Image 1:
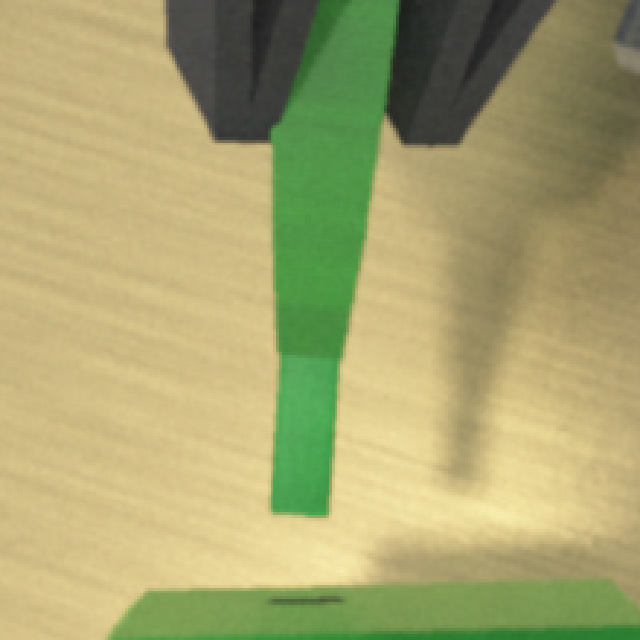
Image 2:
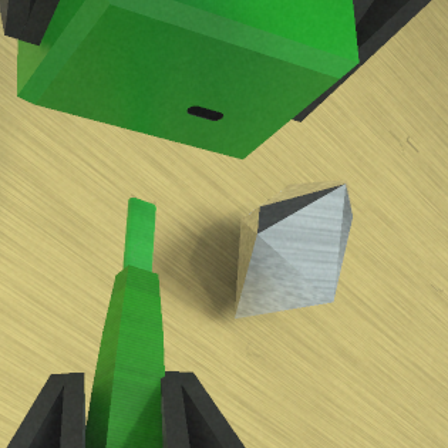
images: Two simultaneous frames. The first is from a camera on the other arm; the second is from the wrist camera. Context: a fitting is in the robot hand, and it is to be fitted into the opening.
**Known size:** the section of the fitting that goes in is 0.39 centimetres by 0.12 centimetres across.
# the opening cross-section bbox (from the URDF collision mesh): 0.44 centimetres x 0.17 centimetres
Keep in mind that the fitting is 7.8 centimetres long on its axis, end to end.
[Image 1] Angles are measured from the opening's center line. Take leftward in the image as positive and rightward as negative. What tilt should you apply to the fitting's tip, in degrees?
-6°

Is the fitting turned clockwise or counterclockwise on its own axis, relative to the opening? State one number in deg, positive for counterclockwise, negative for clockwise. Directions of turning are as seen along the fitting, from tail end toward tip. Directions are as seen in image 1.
-1

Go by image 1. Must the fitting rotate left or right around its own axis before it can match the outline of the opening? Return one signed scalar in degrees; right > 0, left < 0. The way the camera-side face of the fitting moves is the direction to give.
1

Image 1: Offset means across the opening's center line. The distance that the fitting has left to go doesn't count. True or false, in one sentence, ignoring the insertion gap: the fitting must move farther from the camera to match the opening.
False, it must not move farther from the camera.

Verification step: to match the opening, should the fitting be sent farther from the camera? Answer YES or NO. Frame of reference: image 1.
NO

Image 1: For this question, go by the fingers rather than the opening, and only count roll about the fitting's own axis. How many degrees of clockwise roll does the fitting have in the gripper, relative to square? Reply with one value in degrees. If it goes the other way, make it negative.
28

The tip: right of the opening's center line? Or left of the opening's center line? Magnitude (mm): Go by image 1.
0 mm
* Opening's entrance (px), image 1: (306, 601)
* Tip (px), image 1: (298, 515)
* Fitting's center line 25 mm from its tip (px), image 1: (328, 107)
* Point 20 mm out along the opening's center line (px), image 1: (294, 234)
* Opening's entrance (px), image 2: (205, 113)
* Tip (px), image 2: (142, 202)
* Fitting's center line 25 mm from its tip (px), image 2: (128, 390)
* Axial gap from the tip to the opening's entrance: 3 mm
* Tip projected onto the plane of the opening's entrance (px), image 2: (141, 179)
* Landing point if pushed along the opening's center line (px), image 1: (300, 566)

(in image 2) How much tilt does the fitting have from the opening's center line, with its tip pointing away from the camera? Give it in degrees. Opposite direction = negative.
3

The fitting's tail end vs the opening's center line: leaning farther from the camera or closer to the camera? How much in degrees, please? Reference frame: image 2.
Closer, 3°
